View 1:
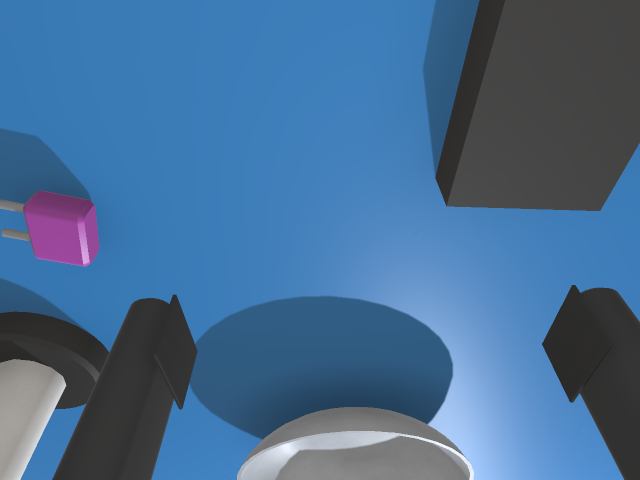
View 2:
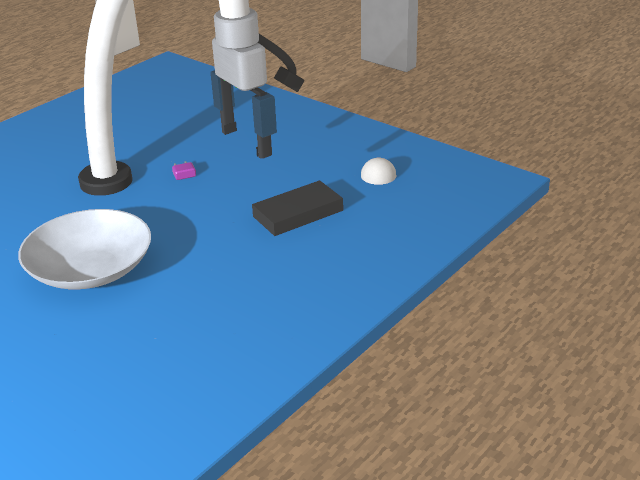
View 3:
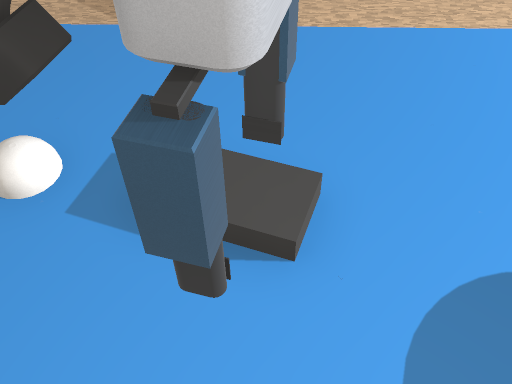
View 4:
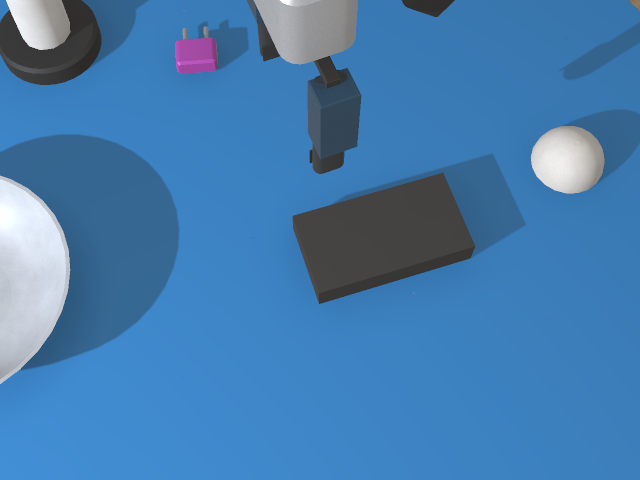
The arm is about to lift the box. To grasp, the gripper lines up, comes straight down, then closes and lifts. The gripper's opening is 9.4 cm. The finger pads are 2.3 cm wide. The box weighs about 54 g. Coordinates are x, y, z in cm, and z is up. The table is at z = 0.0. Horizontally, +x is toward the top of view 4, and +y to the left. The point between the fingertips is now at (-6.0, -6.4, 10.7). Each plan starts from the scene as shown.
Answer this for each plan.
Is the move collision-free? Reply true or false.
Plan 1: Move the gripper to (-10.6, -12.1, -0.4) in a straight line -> false
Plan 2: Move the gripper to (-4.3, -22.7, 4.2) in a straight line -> true
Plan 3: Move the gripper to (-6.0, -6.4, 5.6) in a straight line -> true
